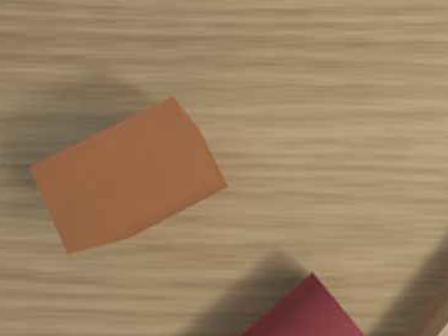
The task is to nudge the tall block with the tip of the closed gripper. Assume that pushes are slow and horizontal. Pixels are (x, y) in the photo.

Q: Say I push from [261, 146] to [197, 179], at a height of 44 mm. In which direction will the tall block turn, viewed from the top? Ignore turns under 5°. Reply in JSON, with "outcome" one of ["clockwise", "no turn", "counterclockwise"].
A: {"outcome": "clockwise"}
